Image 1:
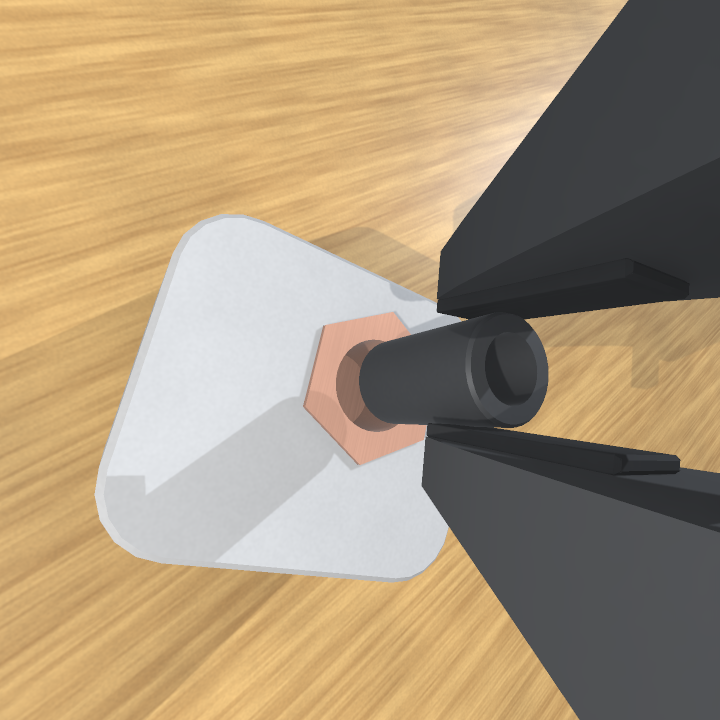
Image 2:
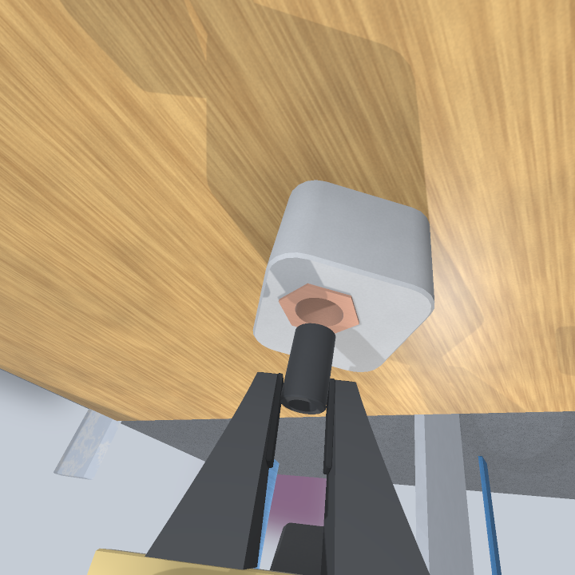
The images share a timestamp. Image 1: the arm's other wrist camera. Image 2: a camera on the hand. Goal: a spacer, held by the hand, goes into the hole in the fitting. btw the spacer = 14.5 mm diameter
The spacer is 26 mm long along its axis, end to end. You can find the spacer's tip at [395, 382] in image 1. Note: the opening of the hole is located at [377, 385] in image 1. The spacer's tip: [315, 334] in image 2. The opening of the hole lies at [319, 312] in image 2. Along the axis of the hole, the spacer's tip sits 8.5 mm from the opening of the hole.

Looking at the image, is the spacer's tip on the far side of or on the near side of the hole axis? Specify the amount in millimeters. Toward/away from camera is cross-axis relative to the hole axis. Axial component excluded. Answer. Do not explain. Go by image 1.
1 mm to the near side

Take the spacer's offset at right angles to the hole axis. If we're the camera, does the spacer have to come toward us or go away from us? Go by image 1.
away from us

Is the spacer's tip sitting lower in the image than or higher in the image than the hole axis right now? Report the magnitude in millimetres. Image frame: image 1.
0 mm

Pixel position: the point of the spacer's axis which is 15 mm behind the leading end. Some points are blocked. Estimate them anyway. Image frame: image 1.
[452, 375]

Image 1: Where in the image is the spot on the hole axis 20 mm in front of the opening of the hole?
[445, 377]

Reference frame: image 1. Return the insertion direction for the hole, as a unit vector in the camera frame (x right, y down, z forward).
[-0.50, 0.09, 0.86]

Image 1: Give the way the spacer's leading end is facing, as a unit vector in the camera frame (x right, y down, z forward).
[-0.50, 0.08, 0.86]

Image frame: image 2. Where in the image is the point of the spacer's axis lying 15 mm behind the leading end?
[308, 373]

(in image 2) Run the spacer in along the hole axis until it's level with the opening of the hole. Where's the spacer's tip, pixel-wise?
[318, 315]

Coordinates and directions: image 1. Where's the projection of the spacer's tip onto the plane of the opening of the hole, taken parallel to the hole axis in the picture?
[370, 384]
